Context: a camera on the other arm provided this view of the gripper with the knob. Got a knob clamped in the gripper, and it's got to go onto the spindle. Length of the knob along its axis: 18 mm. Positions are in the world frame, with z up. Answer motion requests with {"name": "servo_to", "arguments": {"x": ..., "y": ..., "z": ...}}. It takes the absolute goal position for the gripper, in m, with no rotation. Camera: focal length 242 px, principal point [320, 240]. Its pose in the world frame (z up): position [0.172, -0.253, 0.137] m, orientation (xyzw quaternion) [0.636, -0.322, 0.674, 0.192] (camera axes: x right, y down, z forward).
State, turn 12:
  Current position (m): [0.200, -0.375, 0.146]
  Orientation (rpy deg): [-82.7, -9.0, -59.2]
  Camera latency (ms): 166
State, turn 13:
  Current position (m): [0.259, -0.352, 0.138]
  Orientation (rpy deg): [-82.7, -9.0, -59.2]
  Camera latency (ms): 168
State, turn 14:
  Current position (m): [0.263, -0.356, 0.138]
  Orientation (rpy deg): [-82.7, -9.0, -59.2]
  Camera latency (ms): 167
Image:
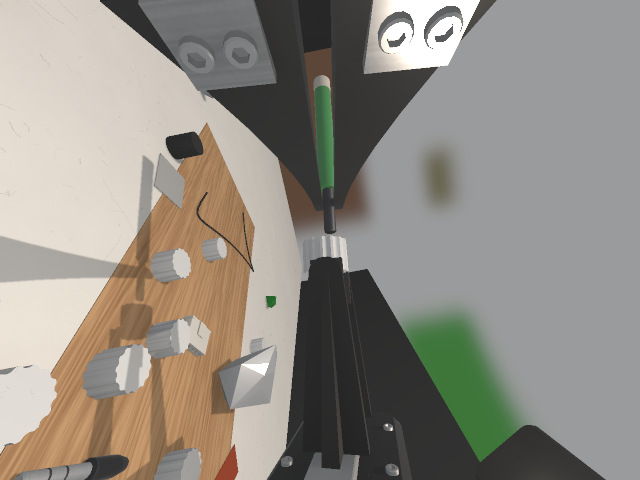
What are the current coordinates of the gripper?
[0.263, -0.356, 0.138]

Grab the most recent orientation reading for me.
[-82.7, -9.0, -59.2]

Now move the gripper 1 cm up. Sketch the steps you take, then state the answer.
Now at [0.263, -0.356, 0.138]
Move by [0.000, 0.000, 0.010]
x: 0.263 + 0.000 = 0.263
y: -0.356 + 0.000 = -0.356
z: 0.138 + 0.010 = 0.148
=> {"name": "servo_to", "arguments": {"x": 0.263, "y": -0.356, "z": 0.148}}
